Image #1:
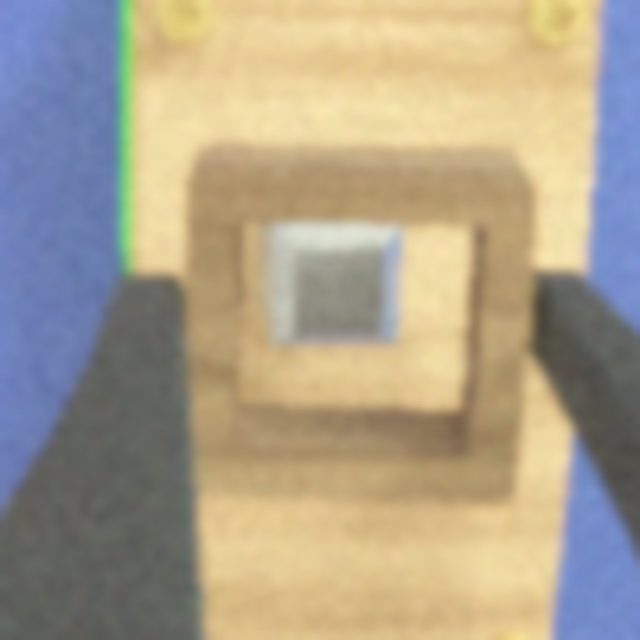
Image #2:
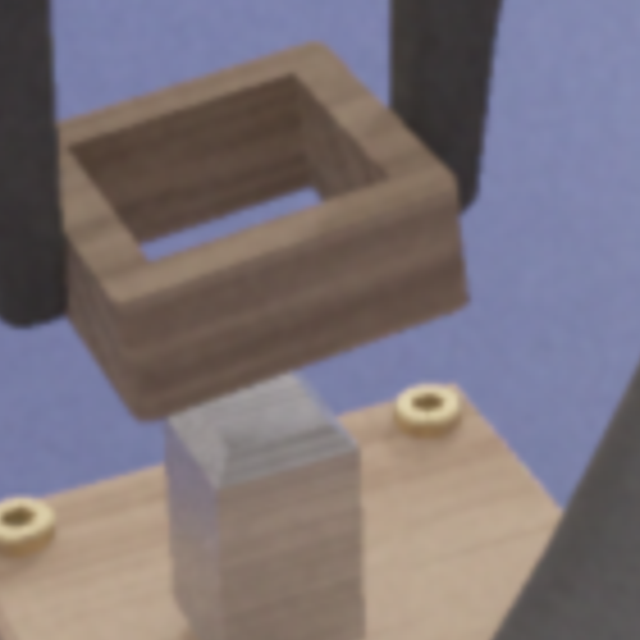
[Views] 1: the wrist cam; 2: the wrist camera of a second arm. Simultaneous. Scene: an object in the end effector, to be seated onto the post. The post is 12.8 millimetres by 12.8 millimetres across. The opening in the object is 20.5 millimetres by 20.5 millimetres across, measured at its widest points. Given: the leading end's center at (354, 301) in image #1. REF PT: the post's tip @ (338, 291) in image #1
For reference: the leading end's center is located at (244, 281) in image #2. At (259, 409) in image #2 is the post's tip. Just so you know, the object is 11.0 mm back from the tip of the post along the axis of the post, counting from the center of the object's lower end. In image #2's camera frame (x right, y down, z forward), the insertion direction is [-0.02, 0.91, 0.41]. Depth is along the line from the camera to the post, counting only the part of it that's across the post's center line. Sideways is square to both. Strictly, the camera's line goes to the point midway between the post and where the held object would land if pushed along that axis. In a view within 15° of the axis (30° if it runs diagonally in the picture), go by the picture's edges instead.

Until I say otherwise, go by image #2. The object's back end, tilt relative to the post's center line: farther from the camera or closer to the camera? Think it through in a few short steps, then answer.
Leading end at (244, 281)
10 mm back along its center line: (228, 179)
If it were straight, that would be at (240, 176)
The difference has a component of 1.9 px closer to the camera
At about 6.05 px/mm, that's 1.9 / 6.05 = 0.3 mm
Its back end leans asin(0.3 / 10) = 2° that way, so its leading end points farther from the camera
=> Closer
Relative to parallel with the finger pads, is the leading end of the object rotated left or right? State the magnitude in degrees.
Right, 6°
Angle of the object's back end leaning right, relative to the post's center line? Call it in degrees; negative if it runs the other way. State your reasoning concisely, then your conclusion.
Leading end at (244, 281)
10 mm back along its center line: (228, 179)
If it were straight, that would be at (240, 176)
The difference has a component of 12.1 px left
At about 12.35 px/mm, that's 12.1 / 12.35 = 1.0 mm
Its back end leans asin(1.0 / 10) = 6° that way, so its leading end points right
=> -6
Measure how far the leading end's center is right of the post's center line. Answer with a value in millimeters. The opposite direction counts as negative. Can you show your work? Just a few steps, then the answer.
Leading end at (244, 281), post at (259, 409)
Gap along the axis ≈ 11.0 mm
Pushed straight on, it lands at (249, 393)
Its miss has a component of 9.5 px left
Scale that way ≈ 11.98 px/mm
Offset = 9.5 / 11.98 = 0.8 mm
=> -0.8
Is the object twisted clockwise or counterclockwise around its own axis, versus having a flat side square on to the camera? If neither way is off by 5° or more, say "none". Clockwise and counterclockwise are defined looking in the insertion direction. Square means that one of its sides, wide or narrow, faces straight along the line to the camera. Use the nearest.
Counterclockwise
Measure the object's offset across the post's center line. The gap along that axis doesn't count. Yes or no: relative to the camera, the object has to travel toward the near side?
Yes
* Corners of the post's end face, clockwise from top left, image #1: (295, 248), (385, 247), (381, 333), (292, 334)
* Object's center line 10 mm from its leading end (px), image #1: (356, 337)
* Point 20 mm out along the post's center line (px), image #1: (365, 362)
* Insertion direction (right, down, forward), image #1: [0.01, -0.25, 0.97]
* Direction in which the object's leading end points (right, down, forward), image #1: [0.11, -0.24, 0.96]
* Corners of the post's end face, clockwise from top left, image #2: (191, 396), (288, 370), (328, 422), (229, 449)
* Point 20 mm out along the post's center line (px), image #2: (251, 202)
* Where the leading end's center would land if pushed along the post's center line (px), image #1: (340, 266)
